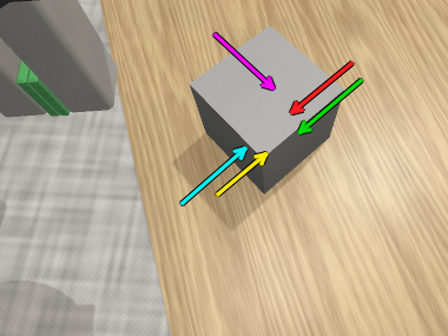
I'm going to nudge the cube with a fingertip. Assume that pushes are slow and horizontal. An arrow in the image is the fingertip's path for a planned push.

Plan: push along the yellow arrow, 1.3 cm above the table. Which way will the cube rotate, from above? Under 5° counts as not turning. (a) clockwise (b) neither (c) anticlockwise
c
